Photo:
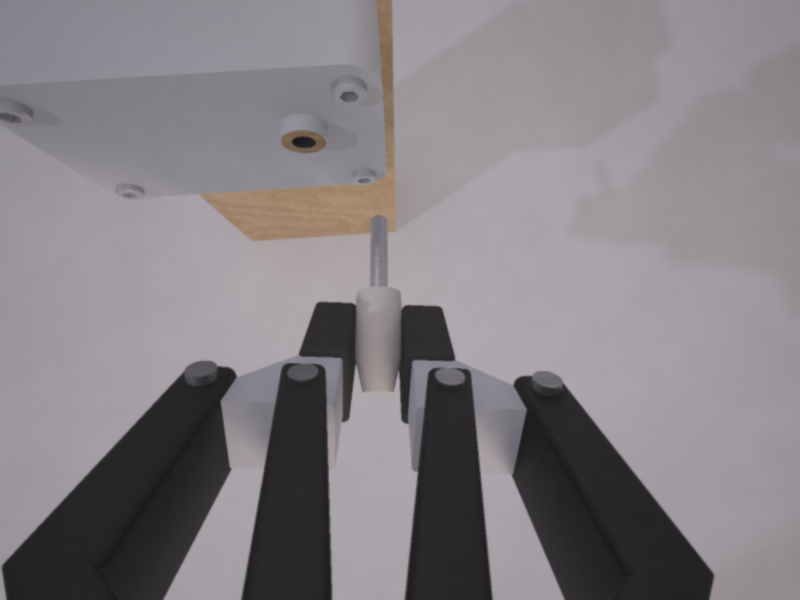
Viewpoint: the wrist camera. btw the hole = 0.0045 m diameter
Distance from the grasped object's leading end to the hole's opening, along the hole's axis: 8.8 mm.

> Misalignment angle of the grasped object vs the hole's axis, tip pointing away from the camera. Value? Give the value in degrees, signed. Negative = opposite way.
+8
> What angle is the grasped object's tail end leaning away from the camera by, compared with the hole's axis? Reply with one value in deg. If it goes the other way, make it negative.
-8
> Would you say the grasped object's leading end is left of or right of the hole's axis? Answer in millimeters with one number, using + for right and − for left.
+14.6
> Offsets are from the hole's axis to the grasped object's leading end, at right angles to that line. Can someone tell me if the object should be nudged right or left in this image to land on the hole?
It should be nudged left.
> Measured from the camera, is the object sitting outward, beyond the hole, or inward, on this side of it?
Outward
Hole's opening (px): [303, 142]
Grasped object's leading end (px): [379, 218]
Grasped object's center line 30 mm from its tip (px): [378, 348]
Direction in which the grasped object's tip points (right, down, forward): [-0.01, -0.95, 0.30]
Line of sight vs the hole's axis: 61 degrees
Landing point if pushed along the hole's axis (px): [377, 181]
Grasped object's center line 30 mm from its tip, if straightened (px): [387, 350]
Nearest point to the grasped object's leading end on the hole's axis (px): [305, 186]
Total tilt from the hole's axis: 9 degrees
